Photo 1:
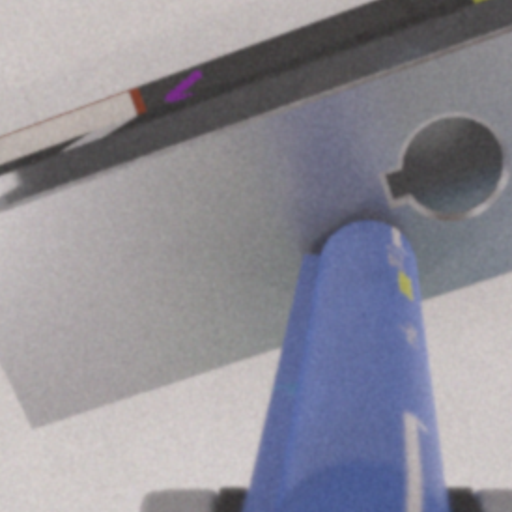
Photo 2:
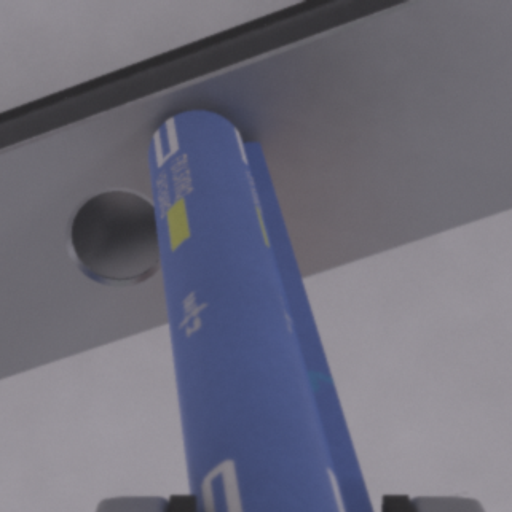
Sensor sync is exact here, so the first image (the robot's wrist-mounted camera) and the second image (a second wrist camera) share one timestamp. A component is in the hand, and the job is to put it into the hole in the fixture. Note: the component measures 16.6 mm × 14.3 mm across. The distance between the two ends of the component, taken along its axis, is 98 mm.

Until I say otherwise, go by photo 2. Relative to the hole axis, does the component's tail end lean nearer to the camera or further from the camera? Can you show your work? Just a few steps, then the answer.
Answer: Leading end at [195, 152]
50 mm back along its center line: [231, 329]
If it were straight, that would be at [193, 273]
The difference has a component of 53.8 px further from the camera
At about 8.06 px/mm, that's 53.8 / 8.06 = 6.7 mm
Its tail end leans asin(6.7 / 50) = 8° that way, so its leading end points nearer to the camera
Final answer: further

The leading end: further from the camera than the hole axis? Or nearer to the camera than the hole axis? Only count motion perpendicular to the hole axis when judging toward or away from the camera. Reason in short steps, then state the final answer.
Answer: Photo 2: leading end at [195, 152], hole at [118, 238]
Photo 1: leading end at [367, 266], hole at [453, 168]
Let g be the gap along the axis, d the offset away from photo 2's camera, and s the offset to the right in photo 2
s ≈ 10.4 mm
In photo 2 it looks -14.6 mm out along the axis: 0.34 g + 0.94 d - 0.07 s = -14.6
In photo 1 it looks 7.9 mm out along the axis: 0.33 g - 0.79 d - 0.52 s = 7.9
Solving: g = 2.7 mm, d = -15.7 mm
Final answer: nearer

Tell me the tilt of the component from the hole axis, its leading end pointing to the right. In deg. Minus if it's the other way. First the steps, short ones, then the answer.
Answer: Leading end at [195, 152]
50 mm back along its center line: [231, 329]
If it were straight, that would be at [193, 273]
The difference has a component of 44.7 px to the right
At about 8.7 px/mm, that's 44.7 / 8.7 = 5.1 mm
Its tail end leans asin(5.1 / 50) = 6° that way, so its leading end points to the left
Final answer: -6

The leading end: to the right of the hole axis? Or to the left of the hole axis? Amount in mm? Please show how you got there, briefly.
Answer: Leading end at [195, 152], hole at [118, 238]
Gap along the axis ≈ 2.7 mm
Pushed straight in, it lands at [195, 148]
Its miss has a component of 67.6 px to the right
Scale that way ≈ 6.52 px/mm
Offset = 67.6 / 6.52 = 10.4 mm
Final answer: right, 10.4 mm

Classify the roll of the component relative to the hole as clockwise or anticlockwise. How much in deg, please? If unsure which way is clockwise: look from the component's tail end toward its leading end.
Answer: clockwise, 20 degrees
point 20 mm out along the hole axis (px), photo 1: [474, 213]
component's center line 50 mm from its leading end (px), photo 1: [365, 367]
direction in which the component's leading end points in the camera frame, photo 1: [0.09, -0.29, 0.95]
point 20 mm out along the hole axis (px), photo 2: [109, 285]
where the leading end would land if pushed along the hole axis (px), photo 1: [366, 260]
